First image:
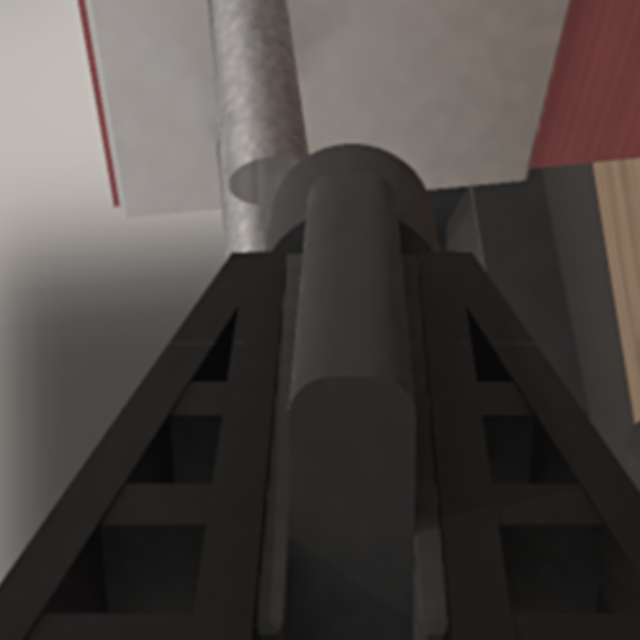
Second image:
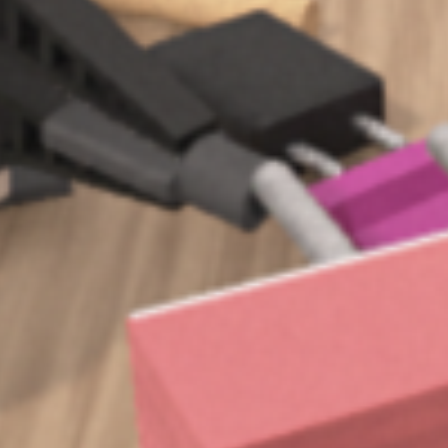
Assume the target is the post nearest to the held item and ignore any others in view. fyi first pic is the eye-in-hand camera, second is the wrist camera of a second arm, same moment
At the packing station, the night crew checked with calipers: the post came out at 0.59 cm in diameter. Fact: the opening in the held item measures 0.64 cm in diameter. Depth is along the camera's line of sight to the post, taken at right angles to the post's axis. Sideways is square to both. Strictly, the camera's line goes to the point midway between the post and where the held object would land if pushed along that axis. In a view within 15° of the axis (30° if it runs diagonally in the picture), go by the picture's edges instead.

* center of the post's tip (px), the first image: (270, 181)
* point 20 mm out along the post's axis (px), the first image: (302, 457)
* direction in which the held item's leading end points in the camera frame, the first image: [0.00, -0.23, 0.97]
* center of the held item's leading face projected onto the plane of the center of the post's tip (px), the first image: (344, 174)
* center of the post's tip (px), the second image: (271, 180)
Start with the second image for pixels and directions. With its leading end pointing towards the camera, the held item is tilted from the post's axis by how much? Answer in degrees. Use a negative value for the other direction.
-25.8
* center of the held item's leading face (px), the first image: (352, 218)
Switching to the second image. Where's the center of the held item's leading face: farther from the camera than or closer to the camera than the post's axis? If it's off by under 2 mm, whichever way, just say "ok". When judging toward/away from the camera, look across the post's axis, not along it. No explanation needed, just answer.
farther
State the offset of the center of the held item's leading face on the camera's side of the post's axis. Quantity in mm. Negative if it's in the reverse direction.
-4.6
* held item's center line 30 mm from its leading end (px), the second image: (98, 122)
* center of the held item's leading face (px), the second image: (263, 198)
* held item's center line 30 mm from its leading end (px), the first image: (352, 482)
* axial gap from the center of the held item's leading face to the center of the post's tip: 3.6 mm
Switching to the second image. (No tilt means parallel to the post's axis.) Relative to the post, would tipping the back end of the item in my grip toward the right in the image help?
Yes
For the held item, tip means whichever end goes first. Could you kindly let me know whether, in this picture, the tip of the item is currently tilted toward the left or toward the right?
The tip is tilted toward the right.
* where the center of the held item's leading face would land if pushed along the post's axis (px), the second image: (272, 210)
